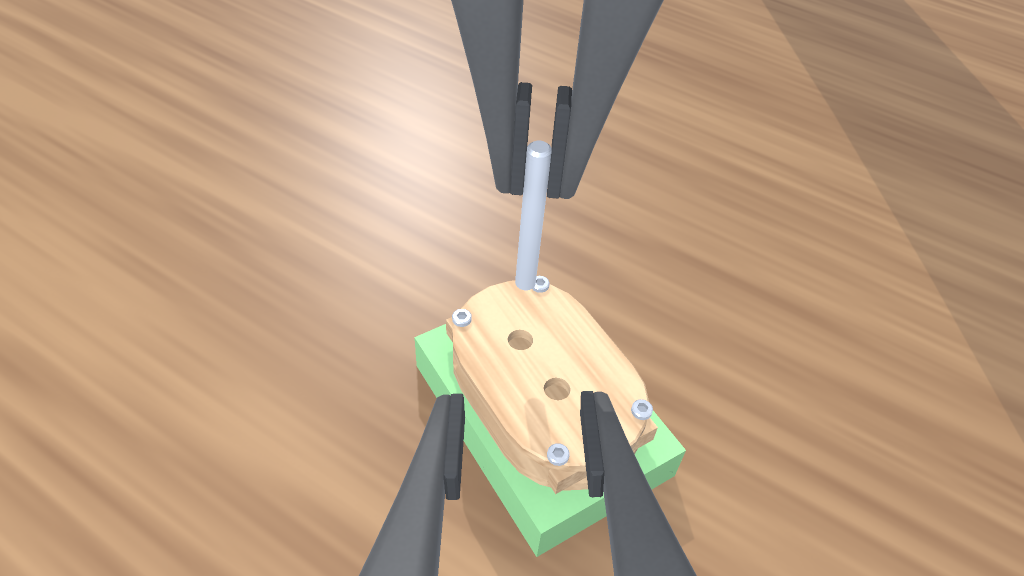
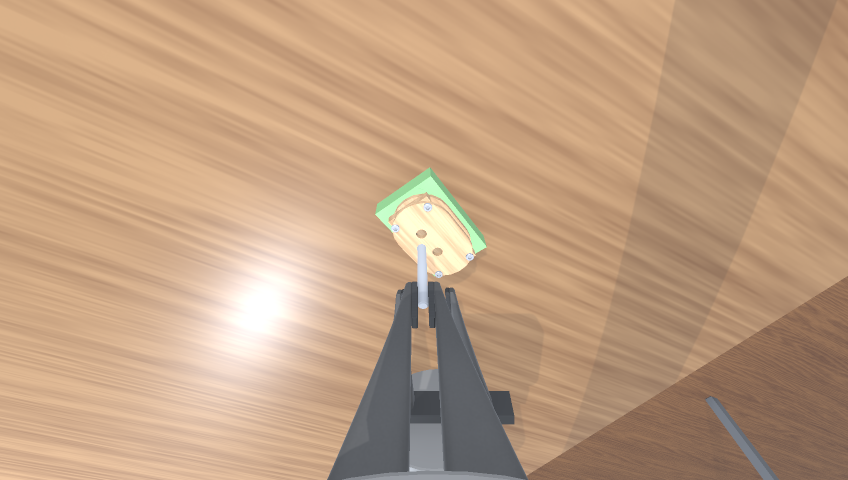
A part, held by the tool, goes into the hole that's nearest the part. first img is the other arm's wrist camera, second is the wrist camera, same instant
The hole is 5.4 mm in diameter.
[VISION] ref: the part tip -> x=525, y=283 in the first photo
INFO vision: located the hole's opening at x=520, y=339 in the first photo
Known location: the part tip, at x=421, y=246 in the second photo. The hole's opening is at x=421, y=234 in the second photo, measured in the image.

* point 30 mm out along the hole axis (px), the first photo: x=530, y=239
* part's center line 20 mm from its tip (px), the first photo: x=532, y=213
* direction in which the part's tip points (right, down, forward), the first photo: [-0.05, 0.62, 0.78]
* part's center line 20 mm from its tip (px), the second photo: x=422, y=277
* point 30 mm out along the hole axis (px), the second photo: x=422, y=273
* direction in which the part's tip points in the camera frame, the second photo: [-0.01, -0.60, 0.80]
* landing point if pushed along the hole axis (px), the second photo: x=421, y=229
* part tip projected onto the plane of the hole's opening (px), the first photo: x=520, y=329
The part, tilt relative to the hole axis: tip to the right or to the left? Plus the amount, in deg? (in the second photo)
0°
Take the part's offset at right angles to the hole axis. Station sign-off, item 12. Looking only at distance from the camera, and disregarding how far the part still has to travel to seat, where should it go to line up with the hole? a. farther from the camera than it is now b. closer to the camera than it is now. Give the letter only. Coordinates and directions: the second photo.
a
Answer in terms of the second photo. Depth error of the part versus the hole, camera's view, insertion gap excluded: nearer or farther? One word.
nearer
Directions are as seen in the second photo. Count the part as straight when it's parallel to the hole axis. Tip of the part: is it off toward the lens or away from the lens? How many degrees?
Toward the lens, 3°
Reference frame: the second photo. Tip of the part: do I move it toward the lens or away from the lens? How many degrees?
Away from the lens, 3°
